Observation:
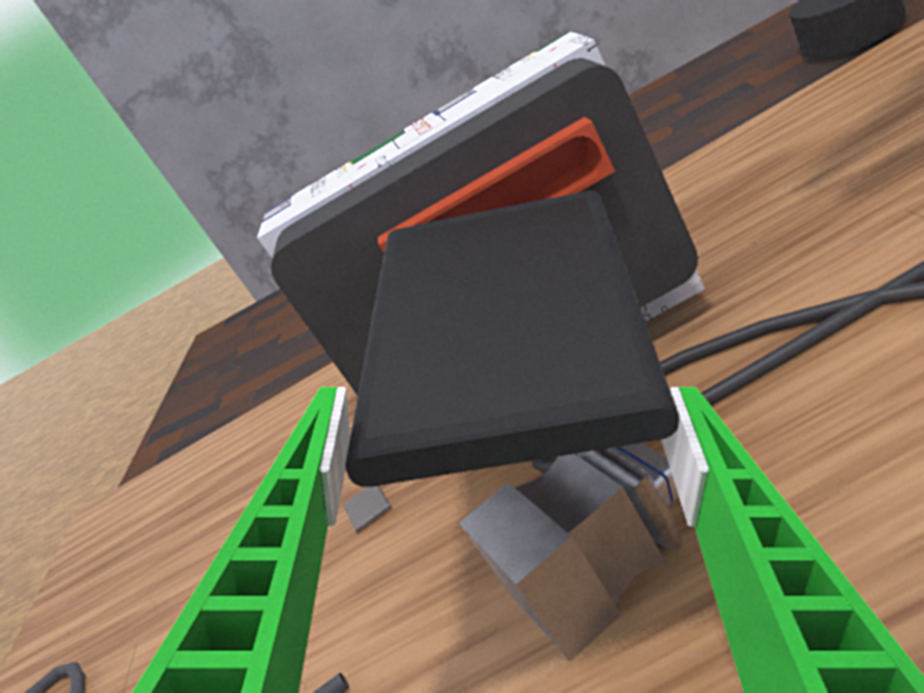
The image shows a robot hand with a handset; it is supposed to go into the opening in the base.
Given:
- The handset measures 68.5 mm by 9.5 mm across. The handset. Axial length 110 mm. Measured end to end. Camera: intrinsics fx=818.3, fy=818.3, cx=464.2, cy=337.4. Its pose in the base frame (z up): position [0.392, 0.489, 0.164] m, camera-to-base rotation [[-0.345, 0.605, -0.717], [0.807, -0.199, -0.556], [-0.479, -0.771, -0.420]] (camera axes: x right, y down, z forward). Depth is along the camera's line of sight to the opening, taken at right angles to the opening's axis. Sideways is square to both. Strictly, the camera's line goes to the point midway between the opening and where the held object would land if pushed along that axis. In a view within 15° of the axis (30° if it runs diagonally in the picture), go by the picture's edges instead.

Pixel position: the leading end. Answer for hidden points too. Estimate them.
[493, 222]

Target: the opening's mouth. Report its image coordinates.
[496, 208]

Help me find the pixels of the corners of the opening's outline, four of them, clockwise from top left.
[385, 246], [588, 128], [608, 169], [409, 283]

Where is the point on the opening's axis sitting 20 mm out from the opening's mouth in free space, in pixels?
[508, 225]

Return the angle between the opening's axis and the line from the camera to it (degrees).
18.2°

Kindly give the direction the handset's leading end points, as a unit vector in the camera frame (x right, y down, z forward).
[0.00, -0.54, 0.84]

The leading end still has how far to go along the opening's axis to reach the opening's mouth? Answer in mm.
5.6 mm

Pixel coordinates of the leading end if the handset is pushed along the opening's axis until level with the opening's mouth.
[490, 217]

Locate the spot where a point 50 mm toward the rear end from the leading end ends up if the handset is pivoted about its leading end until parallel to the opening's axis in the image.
[524, 277]

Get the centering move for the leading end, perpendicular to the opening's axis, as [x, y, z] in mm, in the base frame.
[-1.8, 2.9, 1.8]

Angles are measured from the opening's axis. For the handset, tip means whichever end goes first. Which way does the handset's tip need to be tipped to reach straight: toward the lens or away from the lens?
Away from the lens, by 3.1°.

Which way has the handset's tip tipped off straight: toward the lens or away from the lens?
Toward the lens, by 3.1°.

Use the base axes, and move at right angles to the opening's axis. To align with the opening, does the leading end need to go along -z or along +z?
+z

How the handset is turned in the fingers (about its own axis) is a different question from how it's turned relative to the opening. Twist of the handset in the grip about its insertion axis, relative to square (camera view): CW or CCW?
CCW

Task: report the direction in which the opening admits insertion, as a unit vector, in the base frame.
[-0.85, -0.53, 0.00]

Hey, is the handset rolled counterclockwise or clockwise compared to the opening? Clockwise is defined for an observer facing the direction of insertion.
clockwise

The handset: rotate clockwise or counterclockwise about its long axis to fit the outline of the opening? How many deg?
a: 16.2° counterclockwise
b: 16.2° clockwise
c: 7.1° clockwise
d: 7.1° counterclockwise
a

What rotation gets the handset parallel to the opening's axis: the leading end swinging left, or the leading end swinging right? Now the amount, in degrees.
left, 10.5°

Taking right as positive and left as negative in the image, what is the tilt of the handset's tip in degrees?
10.5°

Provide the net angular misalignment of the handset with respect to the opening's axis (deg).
10.9°
